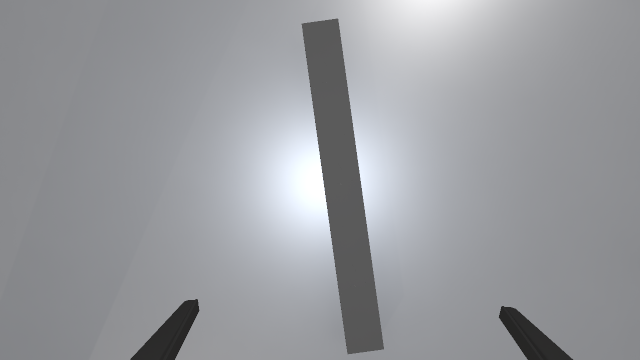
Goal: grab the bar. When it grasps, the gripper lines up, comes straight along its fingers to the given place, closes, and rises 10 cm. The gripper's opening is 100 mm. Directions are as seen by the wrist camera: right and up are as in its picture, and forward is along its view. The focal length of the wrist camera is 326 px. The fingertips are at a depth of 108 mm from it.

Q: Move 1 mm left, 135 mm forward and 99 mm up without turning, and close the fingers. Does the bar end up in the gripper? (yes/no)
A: yes

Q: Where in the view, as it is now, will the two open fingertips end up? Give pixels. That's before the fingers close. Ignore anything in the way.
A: (264, 103) and (398, 105)

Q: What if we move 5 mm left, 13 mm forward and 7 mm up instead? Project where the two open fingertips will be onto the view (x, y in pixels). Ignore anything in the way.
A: (199, 271) and (467, 277)

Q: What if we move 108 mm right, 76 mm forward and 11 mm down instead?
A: (440, 272) and (617, 276)

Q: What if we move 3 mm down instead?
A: (198, 314) and (499, 321)
